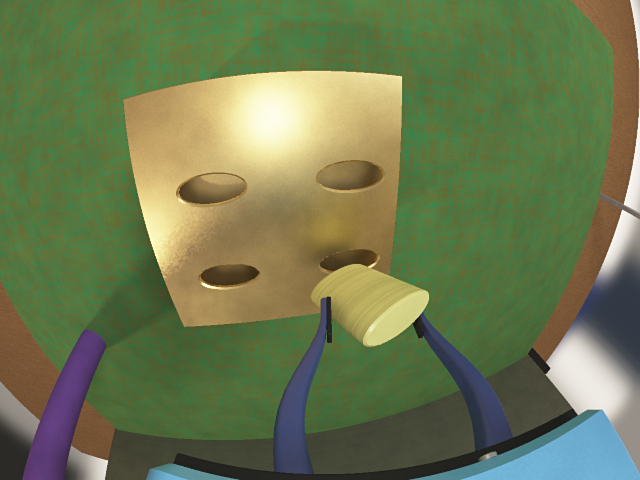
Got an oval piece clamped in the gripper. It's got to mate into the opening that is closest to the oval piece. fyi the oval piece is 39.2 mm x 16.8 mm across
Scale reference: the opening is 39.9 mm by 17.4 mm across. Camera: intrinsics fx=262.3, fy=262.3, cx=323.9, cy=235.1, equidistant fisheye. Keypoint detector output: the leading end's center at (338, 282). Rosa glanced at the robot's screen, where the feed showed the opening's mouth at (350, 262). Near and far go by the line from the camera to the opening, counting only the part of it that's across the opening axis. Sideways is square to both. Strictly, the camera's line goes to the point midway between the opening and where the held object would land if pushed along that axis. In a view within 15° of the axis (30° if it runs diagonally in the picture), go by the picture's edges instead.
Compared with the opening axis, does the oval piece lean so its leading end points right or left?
Left
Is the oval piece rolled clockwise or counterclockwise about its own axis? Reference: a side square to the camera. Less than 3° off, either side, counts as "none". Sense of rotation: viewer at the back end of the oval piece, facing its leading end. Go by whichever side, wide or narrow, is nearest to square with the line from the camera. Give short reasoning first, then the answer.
Across its leading end, its midline runs from (312, 297) to (361, 268)
Square to the camera, that would run from (322, 307) to (353, 257)
So it's rolled about 33° clockwise
So: Clockwise
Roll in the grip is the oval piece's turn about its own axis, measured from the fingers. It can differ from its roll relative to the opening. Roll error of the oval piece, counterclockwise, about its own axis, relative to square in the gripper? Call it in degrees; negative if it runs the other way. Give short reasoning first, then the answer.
Across its leading end, its midline runs from (312, 297) to (361, 268)
Square in the fingers, that would run from (310, 286) to (362, 278)
So it's rolled about 22° counterclockwise
So: 22
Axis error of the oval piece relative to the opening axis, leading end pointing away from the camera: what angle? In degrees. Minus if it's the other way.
9
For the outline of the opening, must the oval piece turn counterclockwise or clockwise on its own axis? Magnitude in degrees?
Clockwise, 15°
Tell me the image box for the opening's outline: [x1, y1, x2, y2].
[321, 250, 377, 273]
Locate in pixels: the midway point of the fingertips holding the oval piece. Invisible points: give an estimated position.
(368, 300)
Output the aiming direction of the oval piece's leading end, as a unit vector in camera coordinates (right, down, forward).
[-0.43, -0.13, 0.89]
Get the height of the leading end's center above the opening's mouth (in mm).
16.4 mm
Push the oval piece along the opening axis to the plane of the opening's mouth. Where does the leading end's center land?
(331, 268)
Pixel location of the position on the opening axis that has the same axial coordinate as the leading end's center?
(357, 276)
